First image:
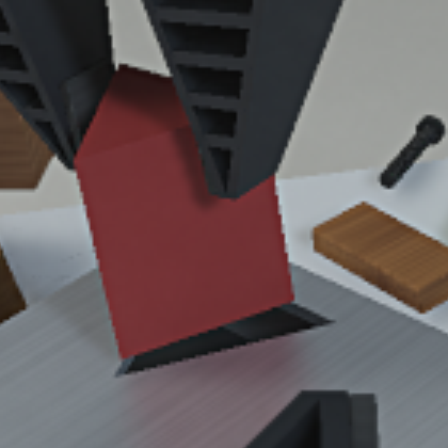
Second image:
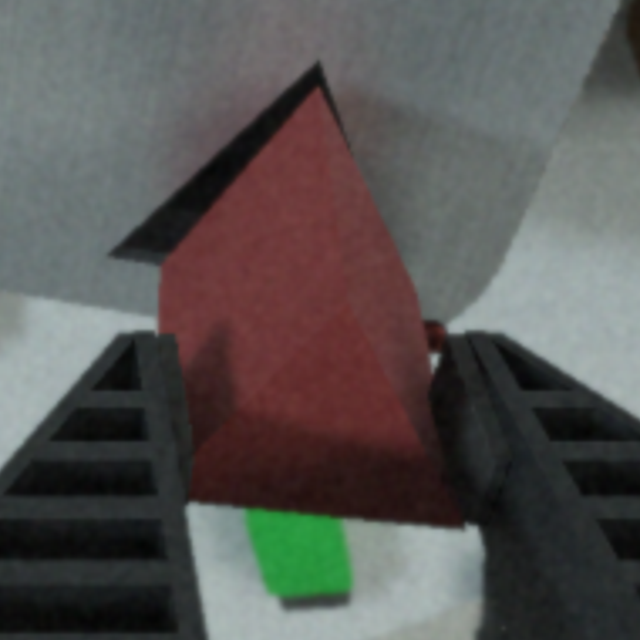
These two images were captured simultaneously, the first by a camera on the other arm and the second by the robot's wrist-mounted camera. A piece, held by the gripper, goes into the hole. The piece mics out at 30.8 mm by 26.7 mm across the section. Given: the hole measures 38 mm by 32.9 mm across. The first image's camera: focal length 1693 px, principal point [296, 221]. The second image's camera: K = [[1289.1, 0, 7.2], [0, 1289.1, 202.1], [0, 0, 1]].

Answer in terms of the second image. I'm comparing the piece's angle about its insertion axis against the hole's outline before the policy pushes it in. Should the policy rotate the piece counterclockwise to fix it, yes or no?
No.
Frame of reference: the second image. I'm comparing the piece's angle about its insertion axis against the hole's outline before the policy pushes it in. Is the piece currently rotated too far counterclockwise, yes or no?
Yes.
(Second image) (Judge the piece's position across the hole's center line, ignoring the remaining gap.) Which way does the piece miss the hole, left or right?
right
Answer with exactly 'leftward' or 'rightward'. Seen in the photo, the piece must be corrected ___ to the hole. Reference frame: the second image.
leftward
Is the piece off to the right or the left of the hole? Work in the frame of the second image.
It's off to the right.
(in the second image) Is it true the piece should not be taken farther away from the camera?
No
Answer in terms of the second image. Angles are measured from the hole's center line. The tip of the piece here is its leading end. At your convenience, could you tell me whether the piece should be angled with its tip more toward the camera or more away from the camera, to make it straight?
Toward
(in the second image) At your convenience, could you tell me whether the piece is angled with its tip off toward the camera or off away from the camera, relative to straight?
Away
